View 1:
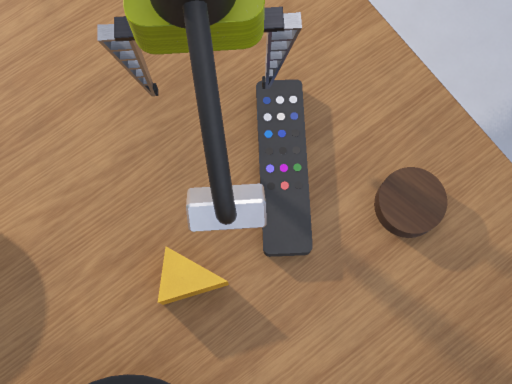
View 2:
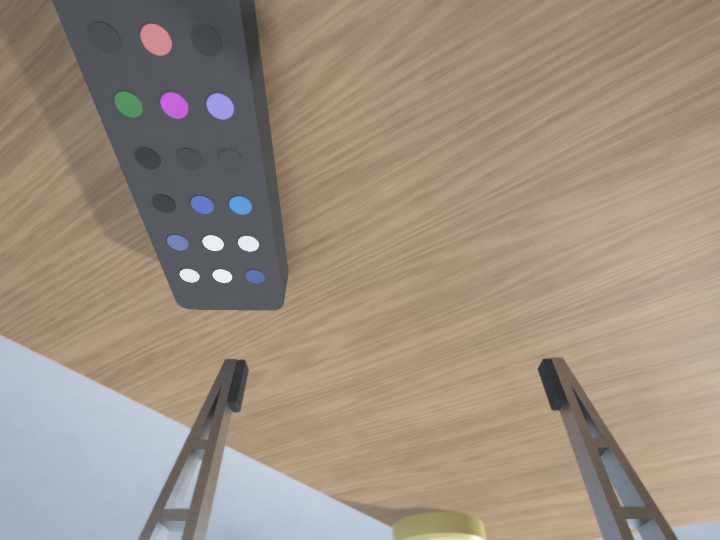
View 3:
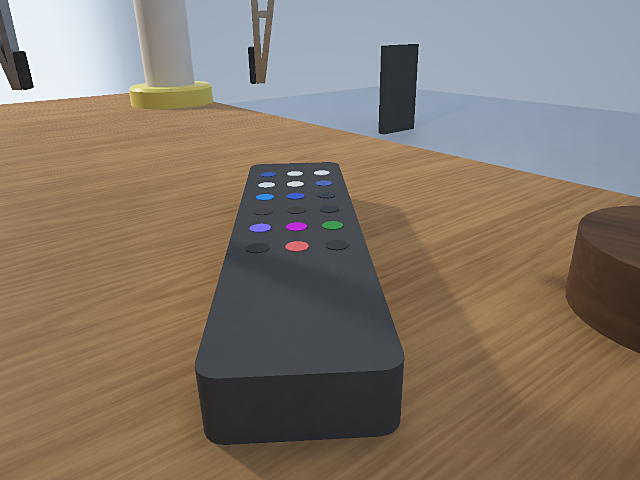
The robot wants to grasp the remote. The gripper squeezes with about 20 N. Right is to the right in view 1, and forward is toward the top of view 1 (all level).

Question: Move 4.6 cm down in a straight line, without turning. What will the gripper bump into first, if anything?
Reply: The remote
